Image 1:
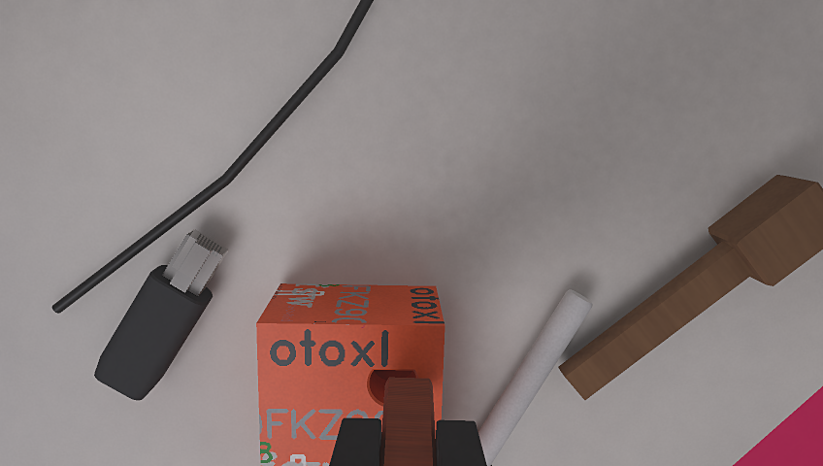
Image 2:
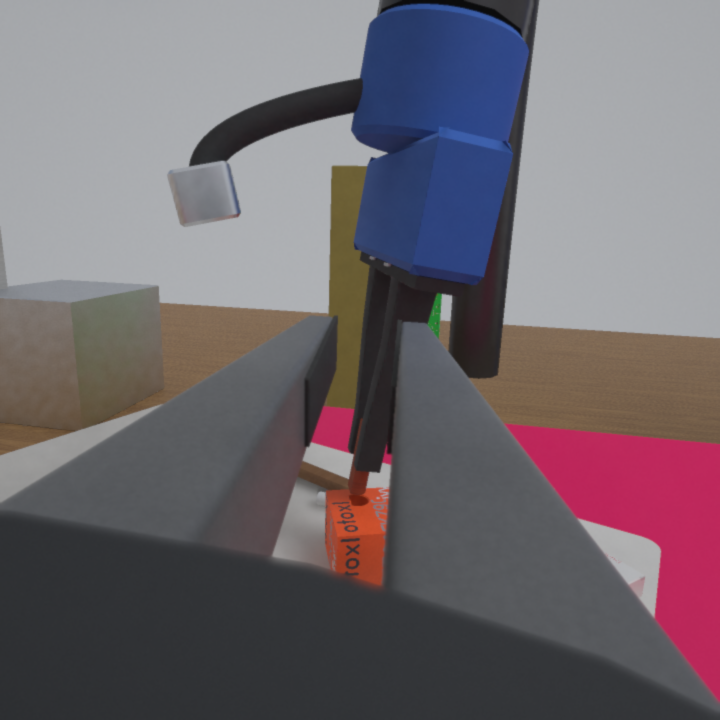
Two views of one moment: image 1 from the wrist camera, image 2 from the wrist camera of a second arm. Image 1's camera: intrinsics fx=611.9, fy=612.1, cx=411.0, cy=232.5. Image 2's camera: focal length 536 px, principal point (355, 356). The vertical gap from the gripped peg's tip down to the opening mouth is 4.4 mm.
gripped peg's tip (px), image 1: (408, 389)
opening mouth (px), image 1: (393, 384)
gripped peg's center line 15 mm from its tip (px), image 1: (408, 428)
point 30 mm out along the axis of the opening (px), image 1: (393, 448)
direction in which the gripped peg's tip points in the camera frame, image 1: [0.00, -0.36, 0.93]
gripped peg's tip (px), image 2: (354, 489)
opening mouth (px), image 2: (357, 499)
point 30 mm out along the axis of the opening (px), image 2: (359, 450)
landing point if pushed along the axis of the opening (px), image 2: (354, 496)
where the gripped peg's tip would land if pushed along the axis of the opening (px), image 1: (408, 381)

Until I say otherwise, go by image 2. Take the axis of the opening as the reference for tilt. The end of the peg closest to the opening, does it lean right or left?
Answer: It leans left.

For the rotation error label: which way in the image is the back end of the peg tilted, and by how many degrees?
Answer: Right, 9°

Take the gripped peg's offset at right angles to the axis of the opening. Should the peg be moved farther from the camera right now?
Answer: No

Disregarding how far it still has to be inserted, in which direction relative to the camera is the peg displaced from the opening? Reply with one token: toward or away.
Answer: away

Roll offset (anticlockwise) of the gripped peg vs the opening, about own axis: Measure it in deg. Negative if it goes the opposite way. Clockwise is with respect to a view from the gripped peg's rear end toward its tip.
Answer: 0
